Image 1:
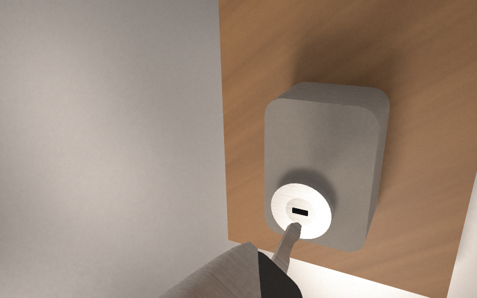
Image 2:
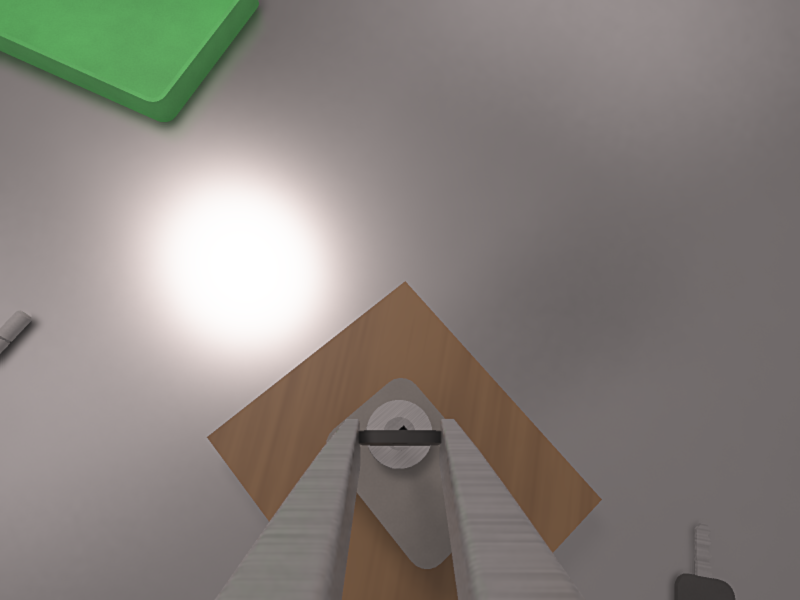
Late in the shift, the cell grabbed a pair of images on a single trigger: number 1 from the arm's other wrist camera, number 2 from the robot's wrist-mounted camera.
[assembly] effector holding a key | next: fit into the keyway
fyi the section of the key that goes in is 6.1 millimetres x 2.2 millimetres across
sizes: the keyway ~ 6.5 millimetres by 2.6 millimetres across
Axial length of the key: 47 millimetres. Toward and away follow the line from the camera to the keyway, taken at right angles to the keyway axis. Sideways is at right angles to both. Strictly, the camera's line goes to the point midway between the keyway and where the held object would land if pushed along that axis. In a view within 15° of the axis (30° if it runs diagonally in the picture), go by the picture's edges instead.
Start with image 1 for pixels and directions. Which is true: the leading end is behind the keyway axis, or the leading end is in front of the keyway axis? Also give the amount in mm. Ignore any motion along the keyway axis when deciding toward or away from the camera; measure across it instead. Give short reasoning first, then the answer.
Leading end at (297, 225), keyway at (300, 211)
Gap along the axis ≈ 13.3 mm
Pushed straight in, it lands at (308, 207)
Its miss has a component of 8.2 px toward the viewer
Scale that way ≈ 2.08 px/mm
Offset = 8.2 / 2.08 = 3.9 mm
Answer: In front, 3.9 mm
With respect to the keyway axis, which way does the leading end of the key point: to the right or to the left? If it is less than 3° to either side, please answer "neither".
Left
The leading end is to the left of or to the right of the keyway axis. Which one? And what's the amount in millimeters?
Right, 2.1 mm
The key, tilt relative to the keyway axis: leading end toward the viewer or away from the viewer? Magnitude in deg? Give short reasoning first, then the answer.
Leading end at (297, 225)
30 mm back along its center line: (271, 282)
If it were straight, that would be at (265, 277)
The difference has a component of 1.0 px away from the viewer
At about 2.37 px/mm, that's 1.0 / 2.37 = 0.4 mm
Its back end leans asin(0.4 / 30) = 1° that way, so its leading end points toward the viewer
Answer: Toward, 1°
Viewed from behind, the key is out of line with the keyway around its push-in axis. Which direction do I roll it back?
Counterclockwise
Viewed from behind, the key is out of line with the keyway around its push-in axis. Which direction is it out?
Clockwise
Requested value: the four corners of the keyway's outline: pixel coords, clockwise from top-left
(292, 207), (308, 210), (307, 216), (292, 212)
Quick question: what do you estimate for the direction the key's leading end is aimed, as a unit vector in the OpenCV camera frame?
[0.39, -0.41, 0.83]
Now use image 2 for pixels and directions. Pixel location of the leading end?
(400, 443)
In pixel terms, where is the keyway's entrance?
(399, 433)
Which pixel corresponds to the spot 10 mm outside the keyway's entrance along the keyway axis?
(401, 431)
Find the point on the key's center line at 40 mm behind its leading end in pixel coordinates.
(400, 437)
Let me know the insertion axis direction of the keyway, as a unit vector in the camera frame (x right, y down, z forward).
[-0.08, 0.32, 0.94]
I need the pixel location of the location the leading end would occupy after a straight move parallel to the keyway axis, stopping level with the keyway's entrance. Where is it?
(397, 445)
